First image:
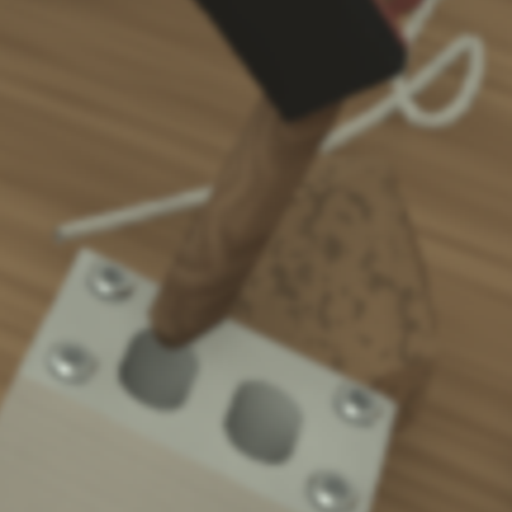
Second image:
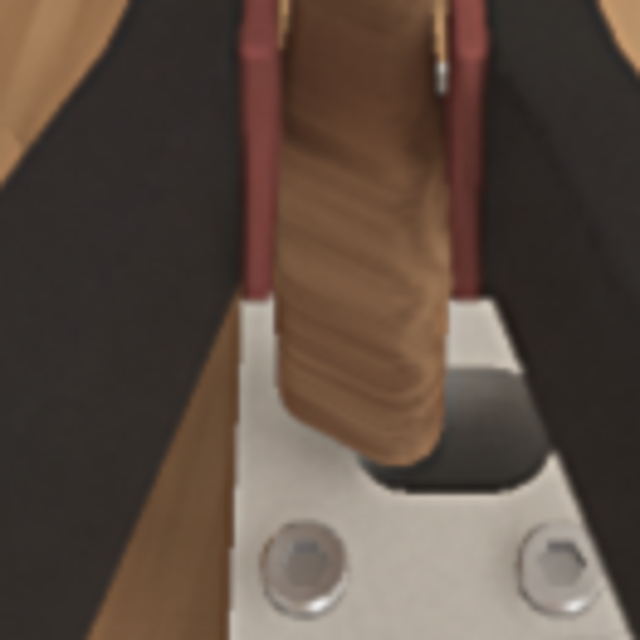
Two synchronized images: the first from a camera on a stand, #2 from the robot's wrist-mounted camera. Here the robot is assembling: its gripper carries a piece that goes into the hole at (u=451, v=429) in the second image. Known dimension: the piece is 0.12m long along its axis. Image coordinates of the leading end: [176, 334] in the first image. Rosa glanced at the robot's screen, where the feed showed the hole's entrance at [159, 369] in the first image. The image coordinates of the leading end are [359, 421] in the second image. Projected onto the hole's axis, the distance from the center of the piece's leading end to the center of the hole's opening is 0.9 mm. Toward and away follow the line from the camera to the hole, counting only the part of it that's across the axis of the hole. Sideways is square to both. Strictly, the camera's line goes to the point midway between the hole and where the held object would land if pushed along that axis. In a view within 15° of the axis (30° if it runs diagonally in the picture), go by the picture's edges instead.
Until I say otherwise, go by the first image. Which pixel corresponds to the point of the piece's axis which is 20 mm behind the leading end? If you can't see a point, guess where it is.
[233, 228]

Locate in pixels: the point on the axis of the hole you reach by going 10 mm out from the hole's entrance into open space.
[187, 316]

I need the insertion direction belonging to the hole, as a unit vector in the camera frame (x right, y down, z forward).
[-0.34, 0.77, 0.54]

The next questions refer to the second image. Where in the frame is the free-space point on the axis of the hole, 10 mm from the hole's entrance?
[455, 375]

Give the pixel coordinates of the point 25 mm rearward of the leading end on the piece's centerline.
[360, 278]

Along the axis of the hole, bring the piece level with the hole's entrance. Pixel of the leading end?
[359, 426]

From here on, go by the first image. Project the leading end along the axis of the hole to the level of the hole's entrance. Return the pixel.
[173, 339]

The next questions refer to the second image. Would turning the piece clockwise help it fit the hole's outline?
No.

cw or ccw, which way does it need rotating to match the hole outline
ccw

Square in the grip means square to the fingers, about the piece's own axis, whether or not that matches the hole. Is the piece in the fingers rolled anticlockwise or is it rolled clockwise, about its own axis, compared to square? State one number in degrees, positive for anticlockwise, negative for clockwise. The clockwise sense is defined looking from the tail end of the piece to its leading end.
-27
